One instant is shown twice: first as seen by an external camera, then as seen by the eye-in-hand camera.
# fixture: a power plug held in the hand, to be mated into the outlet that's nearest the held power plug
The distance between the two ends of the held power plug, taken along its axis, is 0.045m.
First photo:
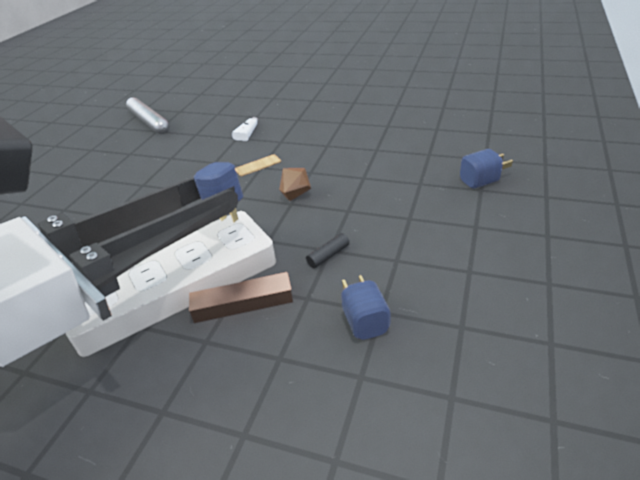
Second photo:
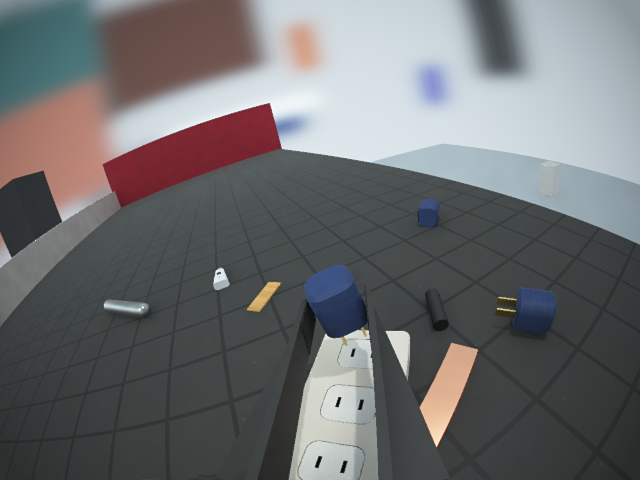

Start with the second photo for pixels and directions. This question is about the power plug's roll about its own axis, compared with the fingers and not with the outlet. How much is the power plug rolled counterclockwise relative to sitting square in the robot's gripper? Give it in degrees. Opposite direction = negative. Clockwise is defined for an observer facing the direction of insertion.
15
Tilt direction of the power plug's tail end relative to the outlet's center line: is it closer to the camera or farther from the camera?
Farther
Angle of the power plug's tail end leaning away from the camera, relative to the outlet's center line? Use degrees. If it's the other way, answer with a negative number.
4
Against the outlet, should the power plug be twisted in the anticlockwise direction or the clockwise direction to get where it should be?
clockwise
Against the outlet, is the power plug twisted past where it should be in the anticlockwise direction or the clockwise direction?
anticlockwise
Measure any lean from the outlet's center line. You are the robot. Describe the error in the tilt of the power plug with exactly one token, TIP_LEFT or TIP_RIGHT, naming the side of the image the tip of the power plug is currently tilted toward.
TIP_RIGHT
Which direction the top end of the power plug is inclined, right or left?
It is inclined to the left.
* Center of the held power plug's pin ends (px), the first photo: [230, 220]
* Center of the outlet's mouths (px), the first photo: [235, 236]
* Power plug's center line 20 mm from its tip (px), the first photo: [222, 198]
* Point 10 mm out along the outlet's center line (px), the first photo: [233, 226]
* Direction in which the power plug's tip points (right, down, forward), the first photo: [0.19, 0.85, 0.49]
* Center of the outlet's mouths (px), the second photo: [362, 353]
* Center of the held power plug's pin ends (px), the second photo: [355, 338]
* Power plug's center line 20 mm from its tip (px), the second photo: [343, 314]
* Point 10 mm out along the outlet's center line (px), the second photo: [360, 342]
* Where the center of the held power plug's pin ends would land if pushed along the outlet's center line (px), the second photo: [358, 353]
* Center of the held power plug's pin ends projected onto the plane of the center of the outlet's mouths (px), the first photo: [233, 234]
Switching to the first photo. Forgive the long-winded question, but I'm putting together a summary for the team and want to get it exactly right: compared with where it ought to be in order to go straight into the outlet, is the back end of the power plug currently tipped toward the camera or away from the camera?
Away
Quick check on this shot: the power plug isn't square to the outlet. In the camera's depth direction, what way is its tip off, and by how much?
Toward the camera, 11°
